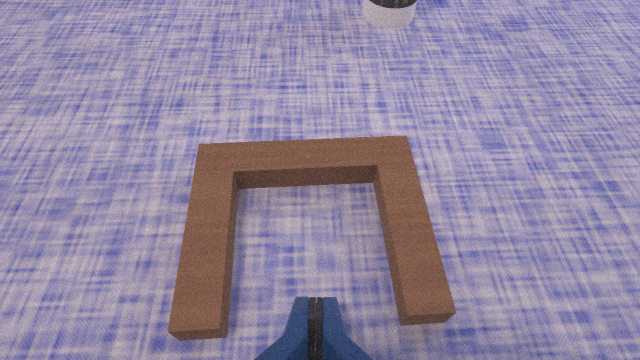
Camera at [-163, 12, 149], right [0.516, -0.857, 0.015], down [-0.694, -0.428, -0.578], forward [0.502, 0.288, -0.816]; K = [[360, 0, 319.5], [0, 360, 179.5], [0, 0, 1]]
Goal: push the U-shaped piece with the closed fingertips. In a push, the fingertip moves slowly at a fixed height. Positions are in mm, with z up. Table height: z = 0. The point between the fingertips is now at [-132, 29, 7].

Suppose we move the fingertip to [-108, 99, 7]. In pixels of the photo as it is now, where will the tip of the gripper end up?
[216, 193]

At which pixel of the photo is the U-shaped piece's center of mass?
[307, 205]

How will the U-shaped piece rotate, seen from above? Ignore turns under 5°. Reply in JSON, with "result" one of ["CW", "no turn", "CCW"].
{"result": "CW"}
